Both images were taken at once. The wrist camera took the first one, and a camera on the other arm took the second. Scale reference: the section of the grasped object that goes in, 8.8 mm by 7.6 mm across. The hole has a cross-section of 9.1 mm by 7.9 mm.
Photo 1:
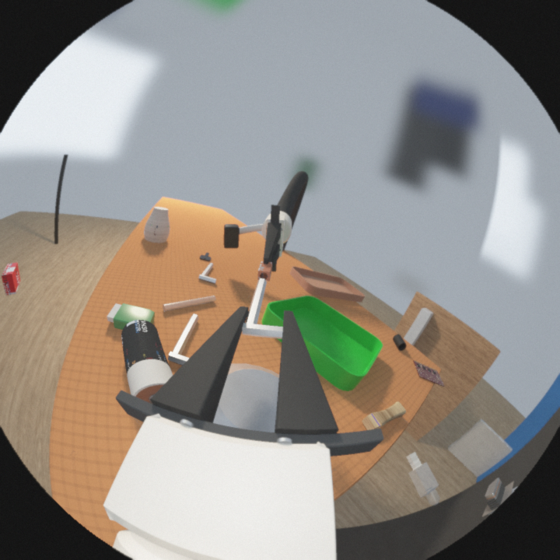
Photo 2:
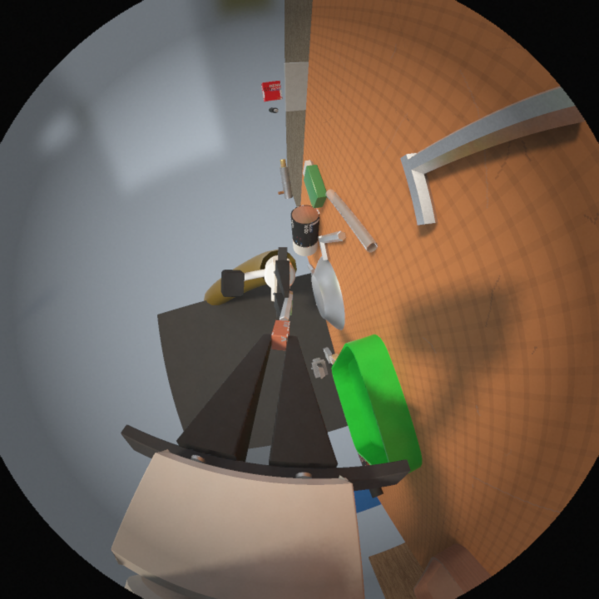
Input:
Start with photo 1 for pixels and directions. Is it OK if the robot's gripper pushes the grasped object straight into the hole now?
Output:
Yes. It's lined up and straight, so slide it straight in.
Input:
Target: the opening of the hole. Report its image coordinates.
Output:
(263, 276)
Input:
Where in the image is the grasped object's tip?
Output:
(262, 281)
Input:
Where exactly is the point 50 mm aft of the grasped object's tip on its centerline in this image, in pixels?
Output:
(253, 314)
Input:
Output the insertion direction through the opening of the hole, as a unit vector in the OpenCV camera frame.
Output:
[0.06, -0.50, 0.86]
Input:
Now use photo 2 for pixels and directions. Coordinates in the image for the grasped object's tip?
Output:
(283, 321)
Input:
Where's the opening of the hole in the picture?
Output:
(282, 327)
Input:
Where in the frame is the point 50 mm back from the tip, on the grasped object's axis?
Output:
(288, 300)
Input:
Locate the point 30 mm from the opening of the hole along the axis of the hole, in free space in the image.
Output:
(285, 312)
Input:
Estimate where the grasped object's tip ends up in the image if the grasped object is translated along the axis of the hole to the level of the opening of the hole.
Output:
(282, 327)
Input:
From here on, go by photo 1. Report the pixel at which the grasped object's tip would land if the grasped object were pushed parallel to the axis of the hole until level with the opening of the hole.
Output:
(263, 276)
